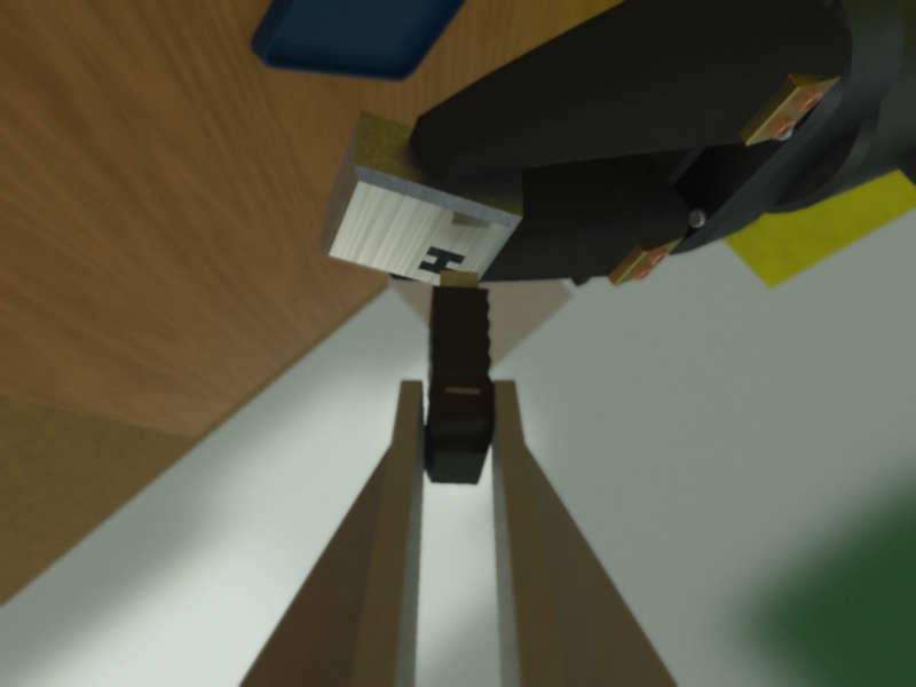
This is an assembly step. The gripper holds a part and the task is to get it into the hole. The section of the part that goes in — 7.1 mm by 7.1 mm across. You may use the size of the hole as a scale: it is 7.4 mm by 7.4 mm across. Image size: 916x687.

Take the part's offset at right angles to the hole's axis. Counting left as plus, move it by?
3.3 mm
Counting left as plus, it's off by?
-3.3 mm
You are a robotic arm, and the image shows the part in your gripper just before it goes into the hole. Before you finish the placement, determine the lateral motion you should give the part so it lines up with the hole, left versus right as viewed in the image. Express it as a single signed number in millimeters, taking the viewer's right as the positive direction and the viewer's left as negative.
-3.3 mm
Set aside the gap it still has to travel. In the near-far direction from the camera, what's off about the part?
It's too near the camera.
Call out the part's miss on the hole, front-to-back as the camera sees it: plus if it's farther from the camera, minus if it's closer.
-2.9 mm
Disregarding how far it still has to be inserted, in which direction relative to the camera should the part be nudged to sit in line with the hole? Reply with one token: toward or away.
away
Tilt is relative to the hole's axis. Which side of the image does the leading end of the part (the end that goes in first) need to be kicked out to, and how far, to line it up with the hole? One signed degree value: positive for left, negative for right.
-2°
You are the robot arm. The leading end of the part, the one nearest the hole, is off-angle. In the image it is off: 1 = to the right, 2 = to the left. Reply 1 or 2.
2
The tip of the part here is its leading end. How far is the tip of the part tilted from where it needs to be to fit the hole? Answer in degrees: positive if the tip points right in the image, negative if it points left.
-2°
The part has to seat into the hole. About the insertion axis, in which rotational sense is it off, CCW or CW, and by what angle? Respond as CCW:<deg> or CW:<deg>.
CCW:17
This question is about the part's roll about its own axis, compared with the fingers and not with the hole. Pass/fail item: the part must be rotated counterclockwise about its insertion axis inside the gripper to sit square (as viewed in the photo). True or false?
True
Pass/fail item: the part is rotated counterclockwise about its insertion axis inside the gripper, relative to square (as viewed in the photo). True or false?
False
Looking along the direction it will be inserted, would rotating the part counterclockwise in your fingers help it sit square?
Yes
